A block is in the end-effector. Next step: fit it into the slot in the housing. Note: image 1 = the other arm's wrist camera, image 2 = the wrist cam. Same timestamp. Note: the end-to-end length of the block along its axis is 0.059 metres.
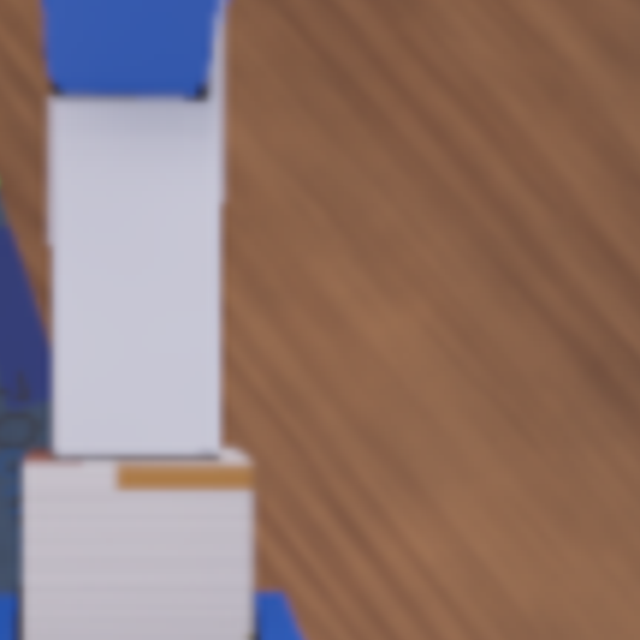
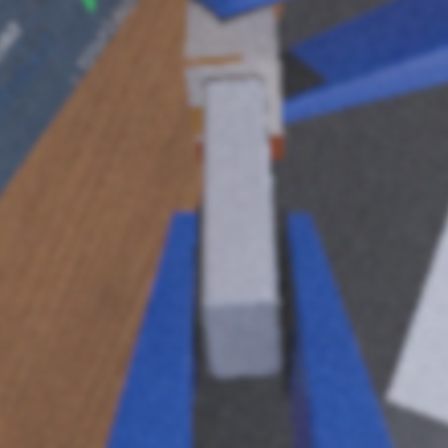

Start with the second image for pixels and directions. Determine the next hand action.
It's lined up and straight, so slide it straight in.

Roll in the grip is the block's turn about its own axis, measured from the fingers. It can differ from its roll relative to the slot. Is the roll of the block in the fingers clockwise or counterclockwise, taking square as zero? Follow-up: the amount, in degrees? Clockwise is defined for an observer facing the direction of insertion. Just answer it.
Counterclockwise, 6°

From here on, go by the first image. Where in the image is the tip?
x=134, y=454

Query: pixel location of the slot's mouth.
x=134, y=456

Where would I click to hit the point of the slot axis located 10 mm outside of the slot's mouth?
x=135, y=366

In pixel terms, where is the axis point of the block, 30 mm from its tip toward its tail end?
x=134, y=179

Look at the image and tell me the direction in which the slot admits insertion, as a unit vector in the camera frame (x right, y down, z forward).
[0.00, 0.99, 0.15]

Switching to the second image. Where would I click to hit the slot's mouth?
x=236, y=114

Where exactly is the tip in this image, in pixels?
x=236, y=114

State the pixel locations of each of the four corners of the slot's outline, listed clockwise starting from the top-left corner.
x=201, y=78, x=264, y=73, x=269, y=148, x=210, y=152

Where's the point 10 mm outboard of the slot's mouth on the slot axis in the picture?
x=237, y=144

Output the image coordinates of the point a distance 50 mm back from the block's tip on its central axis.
x=241, y=296

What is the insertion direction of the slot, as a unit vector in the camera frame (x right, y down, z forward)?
[-0.02, -0.63, 0.77]

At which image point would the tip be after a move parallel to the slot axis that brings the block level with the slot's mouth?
x=236, y=114

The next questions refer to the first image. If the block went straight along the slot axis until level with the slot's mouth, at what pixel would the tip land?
x=134, y=456
